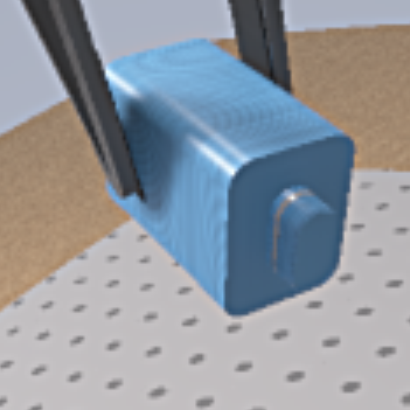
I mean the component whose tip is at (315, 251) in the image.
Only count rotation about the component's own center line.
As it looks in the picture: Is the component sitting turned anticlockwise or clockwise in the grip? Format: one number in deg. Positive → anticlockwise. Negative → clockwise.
-13

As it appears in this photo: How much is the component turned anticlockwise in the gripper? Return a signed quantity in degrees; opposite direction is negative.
-13
